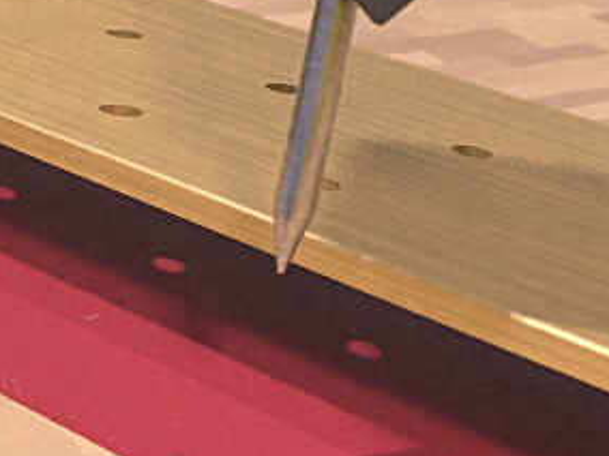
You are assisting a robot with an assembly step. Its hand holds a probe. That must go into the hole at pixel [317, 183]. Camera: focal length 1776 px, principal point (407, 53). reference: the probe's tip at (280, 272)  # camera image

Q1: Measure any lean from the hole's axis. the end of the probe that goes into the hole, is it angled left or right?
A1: left
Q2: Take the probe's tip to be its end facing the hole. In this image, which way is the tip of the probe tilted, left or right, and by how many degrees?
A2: Left, 3 degrees
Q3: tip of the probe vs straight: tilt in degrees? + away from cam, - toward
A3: -13°
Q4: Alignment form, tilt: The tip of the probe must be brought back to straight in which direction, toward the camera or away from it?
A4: The tip must be brought back 13° away from the camera.
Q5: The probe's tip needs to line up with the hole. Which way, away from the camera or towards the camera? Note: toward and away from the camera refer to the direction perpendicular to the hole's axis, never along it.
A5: Away
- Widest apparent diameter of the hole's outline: 49 px
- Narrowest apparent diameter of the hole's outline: 14 px
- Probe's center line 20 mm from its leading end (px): (322, 73)
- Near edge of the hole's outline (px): (316, 190)
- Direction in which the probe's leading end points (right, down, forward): [-0.20, 0.98, -0.02]
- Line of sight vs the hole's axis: 74 deg
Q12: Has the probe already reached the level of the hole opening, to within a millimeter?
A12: Yes
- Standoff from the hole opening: 0 mm
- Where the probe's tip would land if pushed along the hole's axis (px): (280, 275)
